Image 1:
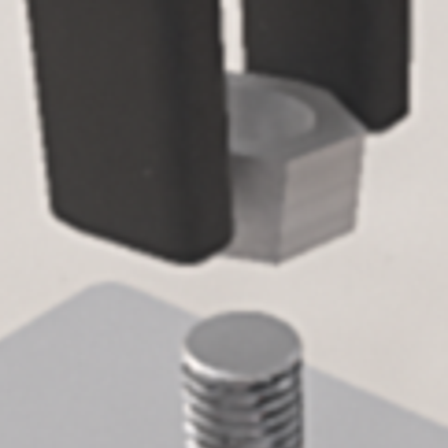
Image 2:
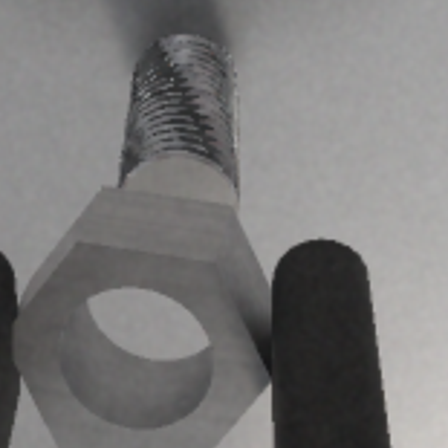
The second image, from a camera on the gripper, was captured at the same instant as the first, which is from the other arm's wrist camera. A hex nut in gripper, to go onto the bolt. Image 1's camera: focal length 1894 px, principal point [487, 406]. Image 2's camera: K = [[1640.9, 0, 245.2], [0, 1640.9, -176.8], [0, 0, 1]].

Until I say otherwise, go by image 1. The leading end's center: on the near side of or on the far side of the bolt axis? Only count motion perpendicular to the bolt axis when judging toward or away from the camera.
Far side
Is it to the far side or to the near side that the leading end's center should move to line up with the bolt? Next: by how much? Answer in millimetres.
1.6 mm to the near side
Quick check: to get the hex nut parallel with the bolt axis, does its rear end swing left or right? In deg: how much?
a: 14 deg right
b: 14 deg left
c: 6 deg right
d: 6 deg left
d
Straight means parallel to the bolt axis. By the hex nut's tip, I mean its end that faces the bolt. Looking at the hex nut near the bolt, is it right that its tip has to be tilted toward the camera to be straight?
No
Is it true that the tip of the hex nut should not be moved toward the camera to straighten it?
Yes
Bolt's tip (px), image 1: [241, 341]
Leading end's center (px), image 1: [237, 214]
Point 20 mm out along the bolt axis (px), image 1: [233, 158]
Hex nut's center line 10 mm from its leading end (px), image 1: [245, 114]
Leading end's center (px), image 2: [157, 294]
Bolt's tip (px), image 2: [177, 210]
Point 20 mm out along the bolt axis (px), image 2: [171, 330]
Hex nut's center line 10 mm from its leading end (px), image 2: [136, 358]
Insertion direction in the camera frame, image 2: [-0.01, -0.27, 0.96]
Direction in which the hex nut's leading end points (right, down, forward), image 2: [0.12, -0.23, 0.96]
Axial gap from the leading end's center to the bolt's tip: 13.2 mm
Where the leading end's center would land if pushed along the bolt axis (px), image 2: [163, 218]
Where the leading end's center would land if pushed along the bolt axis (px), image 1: [242, 332]
